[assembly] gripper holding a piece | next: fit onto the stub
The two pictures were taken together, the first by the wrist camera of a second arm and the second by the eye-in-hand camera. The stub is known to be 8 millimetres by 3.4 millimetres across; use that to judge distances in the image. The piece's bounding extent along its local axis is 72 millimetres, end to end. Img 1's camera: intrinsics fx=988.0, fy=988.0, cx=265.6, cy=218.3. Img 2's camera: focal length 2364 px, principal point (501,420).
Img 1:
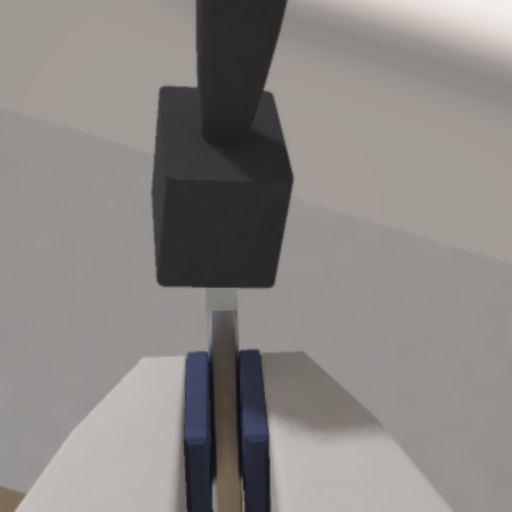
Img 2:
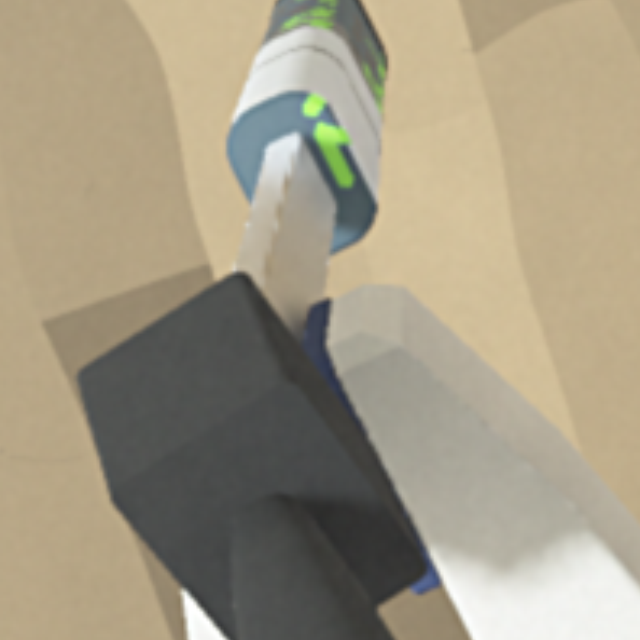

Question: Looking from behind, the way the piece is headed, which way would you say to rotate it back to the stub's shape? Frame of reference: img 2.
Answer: Clockwise.

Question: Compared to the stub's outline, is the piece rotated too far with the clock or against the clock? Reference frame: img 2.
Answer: against

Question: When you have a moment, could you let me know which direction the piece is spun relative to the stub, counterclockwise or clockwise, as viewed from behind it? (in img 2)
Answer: Counterclockwise

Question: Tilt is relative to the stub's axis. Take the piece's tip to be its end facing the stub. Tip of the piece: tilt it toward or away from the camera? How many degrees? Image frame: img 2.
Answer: Away, 10°

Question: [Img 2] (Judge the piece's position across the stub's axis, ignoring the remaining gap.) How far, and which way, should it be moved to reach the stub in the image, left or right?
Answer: 1.6 mm right

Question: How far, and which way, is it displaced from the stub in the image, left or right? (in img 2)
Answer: 1.6 mm left

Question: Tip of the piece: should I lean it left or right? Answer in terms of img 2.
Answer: Right.
